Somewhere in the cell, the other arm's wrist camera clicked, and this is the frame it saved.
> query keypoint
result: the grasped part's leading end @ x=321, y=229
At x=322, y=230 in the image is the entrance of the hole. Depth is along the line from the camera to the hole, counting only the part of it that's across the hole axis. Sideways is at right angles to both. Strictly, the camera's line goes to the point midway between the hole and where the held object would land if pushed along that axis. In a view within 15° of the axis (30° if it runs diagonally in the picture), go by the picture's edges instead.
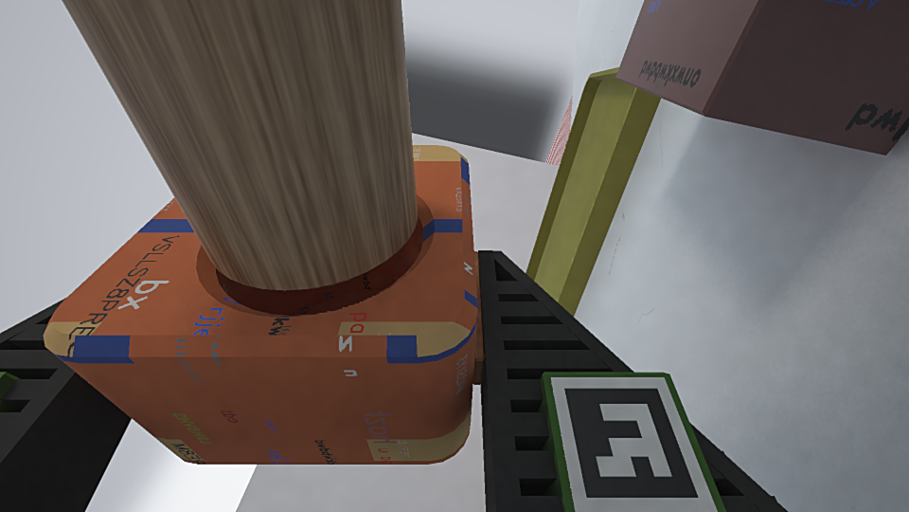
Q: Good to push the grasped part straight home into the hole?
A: Yes. It's lined up and straight, so push it straight in.
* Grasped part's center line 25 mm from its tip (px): x=270, y=51
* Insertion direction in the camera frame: [0.00, 0.76, 0.65]
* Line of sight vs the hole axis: 56°
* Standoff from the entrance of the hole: 0 mm
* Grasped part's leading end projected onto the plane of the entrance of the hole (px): x=321, y=230
